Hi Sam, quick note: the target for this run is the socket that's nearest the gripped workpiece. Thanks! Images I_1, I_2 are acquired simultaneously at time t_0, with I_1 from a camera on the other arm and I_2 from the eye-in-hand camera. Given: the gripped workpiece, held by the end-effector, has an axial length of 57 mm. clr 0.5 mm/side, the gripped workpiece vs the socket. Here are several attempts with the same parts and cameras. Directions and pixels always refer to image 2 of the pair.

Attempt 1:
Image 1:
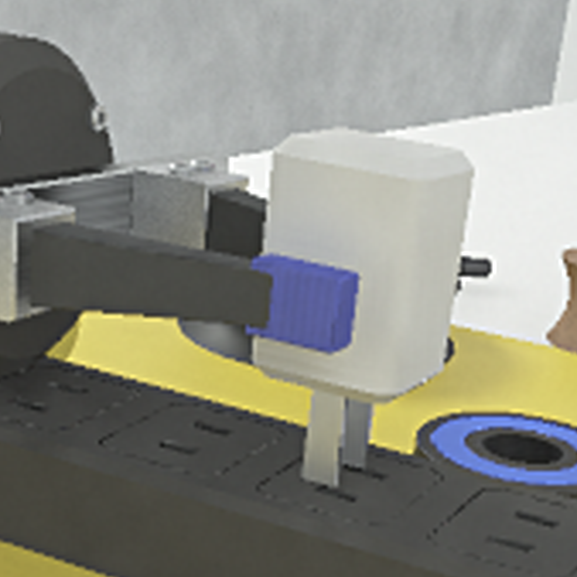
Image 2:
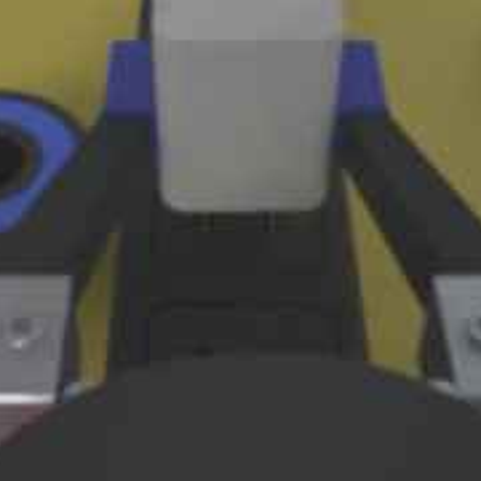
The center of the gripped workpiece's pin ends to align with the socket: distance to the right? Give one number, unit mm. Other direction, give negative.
-0.3
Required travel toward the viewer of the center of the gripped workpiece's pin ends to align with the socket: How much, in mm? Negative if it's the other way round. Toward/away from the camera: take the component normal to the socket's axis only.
-3.7
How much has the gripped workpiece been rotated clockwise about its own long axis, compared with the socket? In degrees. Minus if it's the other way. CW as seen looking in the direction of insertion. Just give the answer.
-1
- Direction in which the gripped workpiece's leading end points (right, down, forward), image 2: [0.00, 0.75, 0.66]
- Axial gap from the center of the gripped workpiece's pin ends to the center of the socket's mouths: 0.5 mm

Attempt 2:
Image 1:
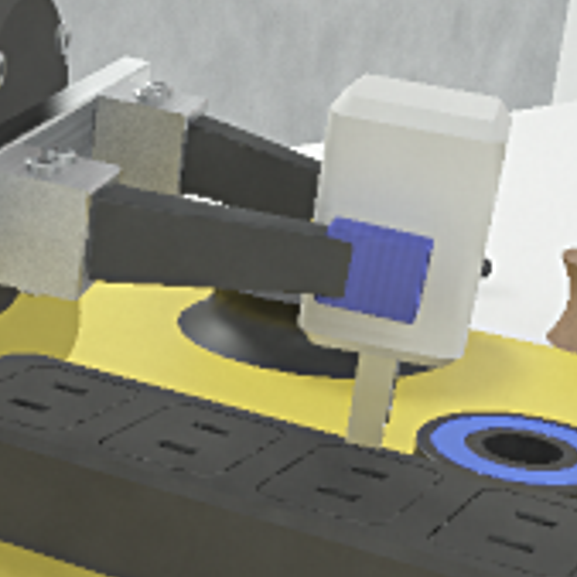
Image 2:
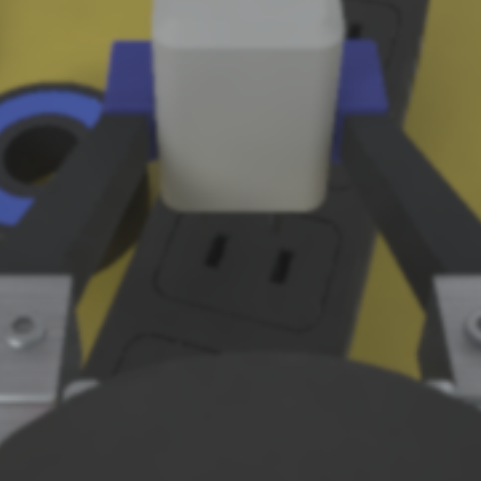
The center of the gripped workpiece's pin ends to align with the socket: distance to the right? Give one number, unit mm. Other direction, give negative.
1.6
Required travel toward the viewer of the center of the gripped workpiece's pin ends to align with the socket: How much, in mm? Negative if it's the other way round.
1.5
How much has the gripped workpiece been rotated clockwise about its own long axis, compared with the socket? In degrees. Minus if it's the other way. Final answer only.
-17
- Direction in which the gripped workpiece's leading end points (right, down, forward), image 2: [0.00, 0.73, 0.68]
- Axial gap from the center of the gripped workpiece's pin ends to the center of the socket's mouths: 9.1 mm

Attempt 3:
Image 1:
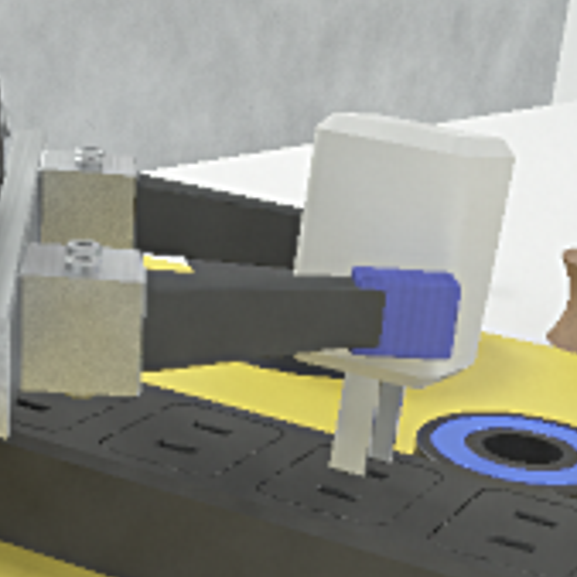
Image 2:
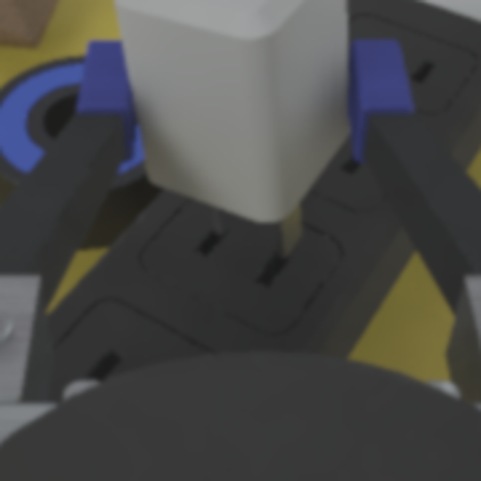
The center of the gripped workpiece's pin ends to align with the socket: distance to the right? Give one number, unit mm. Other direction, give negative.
-2.9
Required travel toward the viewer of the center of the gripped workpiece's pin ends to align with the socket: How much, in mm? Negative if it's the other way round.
0.8
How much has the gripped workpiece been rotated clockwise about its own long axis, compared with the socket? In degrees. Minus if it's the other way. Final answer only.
-2
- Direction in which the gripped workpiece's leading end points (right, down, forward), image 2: [0.10, 0.79, 0.60]
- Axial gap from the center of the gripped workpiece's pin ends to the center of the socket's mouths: 4.4 mm

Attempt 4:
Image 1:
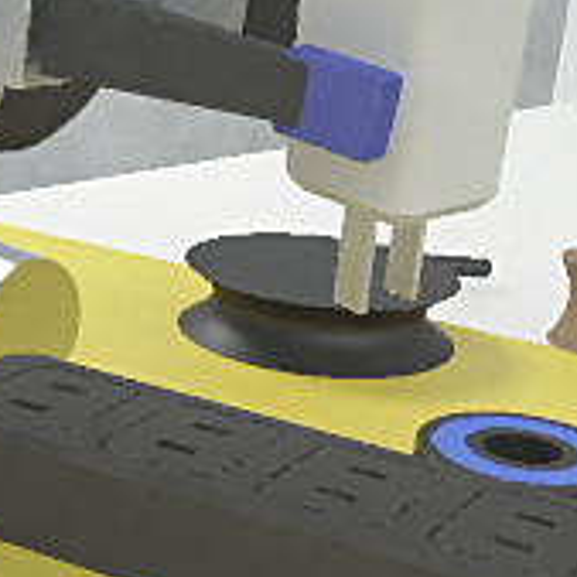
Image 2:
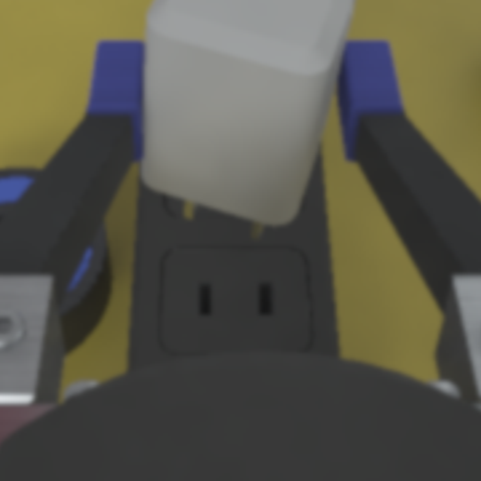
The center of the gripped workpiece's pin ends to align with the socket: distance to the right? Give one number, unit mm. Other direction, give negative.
2.2
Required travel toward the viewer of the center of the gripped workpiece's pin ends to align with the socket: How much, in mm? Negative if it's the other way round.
-0.9
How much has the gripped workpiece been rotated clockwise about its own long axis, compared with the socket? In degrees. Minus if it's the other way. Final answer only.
18
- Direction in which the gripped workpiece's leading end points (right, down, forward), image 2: [-0.08, 0.69, 0.72]
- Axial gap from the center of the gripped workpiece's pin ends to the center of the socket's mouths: 32.2 mm

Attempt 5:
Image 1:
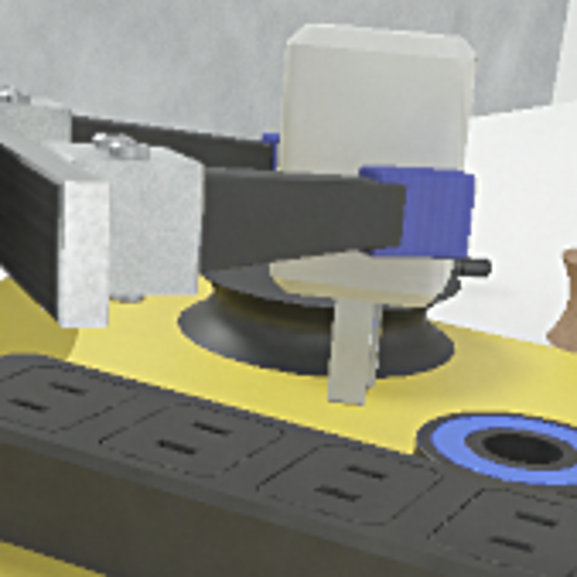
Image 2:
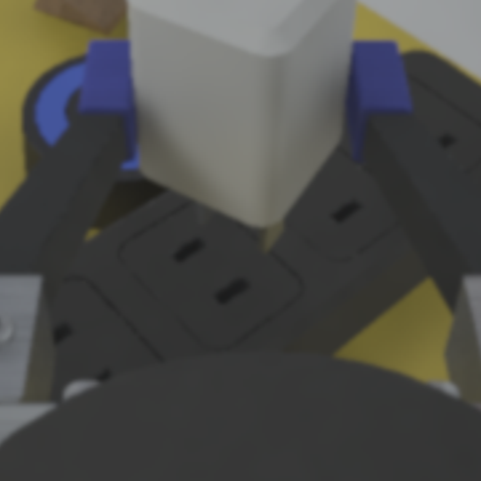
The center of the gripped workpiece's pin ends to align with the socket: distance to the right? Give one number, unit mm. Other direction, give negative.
-4.3
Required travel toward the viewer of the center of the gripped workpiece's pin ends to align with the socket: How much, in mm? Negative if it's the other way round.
-3.6
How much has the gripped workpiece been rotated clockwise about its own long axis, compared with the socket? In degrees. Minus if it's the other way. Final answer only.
-17
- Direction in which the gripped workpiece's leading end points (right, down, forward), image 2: [0.00, 0.75, 0.66]
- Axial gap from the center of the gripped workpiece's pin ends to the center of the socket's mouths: 17.9 mm
